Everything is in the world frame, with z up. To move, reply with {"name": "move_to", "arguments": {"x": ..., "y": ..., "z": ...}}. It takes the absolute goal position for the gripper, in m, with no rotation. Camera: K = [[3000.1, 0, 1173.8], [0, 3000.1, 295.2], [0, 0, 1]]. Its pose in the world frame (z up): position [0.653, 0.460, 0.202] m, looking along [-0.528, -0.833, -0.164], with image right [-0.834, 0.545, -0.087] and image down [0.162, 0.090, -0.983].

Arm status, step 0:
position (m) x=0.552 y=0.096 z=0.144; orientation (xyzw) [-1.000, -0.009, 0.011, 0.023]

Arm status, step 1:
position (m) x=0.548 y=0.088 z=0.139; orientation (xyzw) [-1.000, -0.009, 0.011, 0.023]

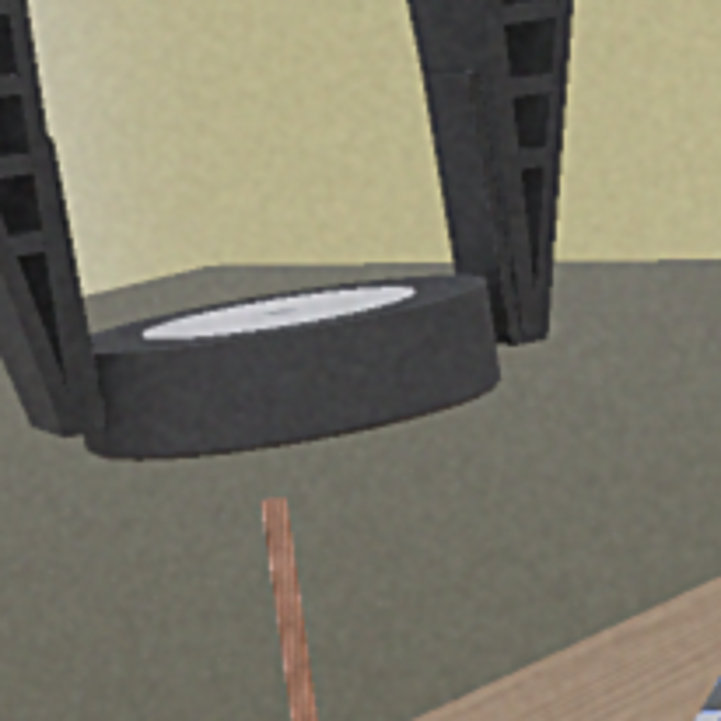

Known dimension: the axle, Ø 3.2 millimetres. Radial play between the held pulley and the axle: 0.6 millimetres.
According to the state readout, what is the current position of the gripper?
x=0.548 y=0.088 z=0.139
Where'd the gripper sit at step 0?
x=0.552 y=0.096 z=0.144
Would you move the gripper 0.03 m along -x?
{"name": "move_to", "arguments": {"x": 0.518, "y": 0.088, "z": 0.139}}
